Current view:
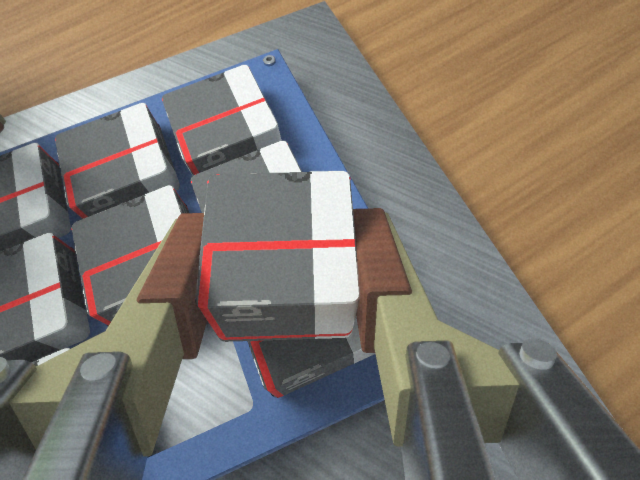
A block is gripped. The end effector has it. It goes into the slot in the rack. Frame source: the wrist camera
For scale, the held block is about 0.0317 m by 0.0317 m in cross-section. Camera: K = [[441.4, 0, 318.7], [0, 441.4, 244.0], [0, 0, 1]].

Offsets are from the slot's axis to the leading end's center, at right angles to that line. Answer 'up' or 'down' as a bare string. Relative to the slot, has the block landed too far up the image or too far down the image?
up
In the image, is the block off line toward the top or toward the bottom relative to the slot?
Toward the top
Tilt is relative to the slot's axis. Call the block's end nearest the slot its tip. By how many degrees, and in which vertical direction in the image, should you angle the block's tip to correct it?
3° up
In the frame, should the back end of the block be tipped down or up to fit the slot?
down
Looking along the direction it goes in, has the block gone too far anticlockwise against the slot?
No
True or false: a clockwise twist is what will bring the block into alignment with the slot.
False
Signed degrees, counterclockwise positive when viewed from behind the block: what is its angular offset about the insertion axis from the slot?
-21
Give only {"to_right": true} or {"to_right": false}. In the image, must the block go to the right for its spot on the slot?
{"to_right": false}
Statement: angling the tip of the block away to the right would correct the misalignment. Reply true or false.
true
